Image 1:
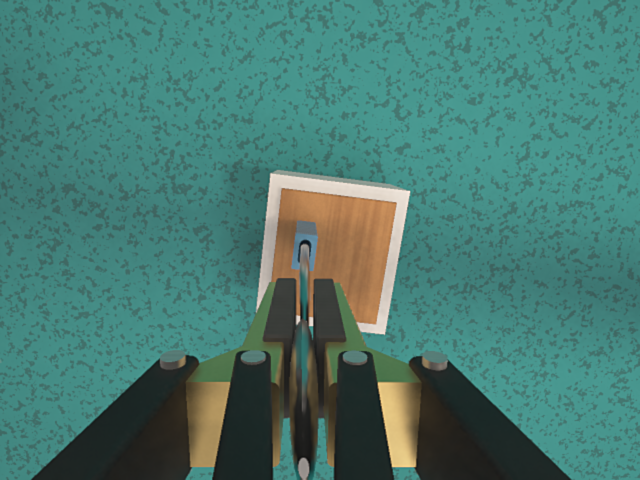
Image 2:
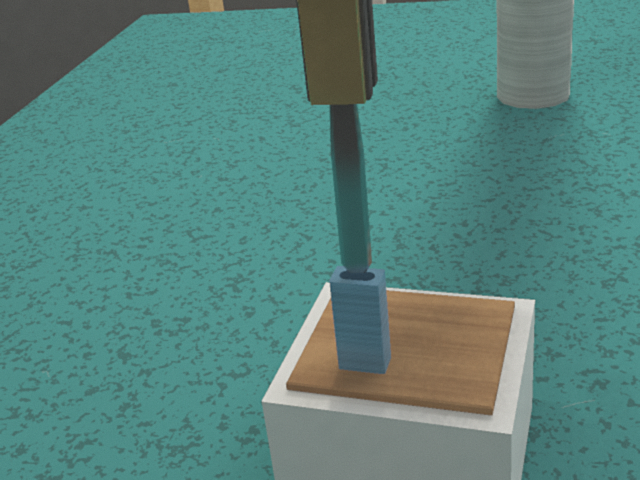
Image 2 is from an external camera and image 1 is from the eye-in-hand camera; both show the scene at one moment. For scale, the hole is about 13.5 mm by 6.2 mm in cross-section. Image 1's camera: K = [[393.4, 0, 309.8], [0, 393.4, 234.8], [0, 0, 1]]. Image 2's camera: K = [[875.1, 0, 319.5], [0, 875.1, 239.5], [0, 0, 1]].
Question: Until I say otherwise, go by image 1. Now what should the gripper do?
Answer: Roll the gripped part 9 deg clockwise, as seen from its tail end. Then guide it straight in.

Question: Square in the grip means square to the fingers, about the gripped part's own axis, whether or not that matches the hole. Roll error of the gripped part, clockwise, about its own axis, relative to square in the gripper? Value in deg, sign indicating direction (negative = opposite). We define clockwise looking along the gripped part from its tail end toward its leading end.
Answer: -2
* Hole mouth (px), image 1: (304, 252)
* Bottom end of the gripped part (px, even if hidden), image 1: (304, 253)
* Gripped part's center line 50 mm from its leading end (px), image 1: (304, 286)
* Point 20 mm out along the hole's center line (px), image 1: (304, 263)
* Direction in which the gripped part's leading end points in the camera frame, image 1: [-0.01, -0.21, 0.98]
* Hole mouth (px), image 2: (357, 275)
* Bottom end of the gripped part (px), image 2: (357, 271)
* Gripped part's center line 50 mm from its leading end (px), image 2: (346, 146)
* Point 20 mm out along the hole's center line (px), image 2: (352, 228)
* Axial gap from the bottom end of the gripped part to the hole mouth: 1.7 mm
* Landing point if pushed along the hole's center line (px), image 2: (357, 275)
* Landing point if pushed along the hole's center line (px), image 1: (304, 252)

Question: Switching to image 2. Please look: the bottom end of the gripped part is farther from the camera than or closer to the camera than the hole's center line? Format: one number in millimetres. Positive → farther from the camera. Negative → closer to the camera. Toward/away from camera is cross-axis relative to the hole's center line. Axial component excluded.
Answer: 0.2

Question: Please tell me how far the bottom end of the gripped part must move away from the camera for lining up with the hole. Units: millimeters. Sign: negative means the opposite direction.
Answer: -0.2

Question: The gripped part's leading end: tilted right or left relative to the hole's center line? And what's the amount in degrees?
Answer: 0 deg

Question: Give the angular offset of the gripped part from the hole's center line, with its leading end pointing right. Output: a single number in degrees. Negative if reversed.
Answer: 0
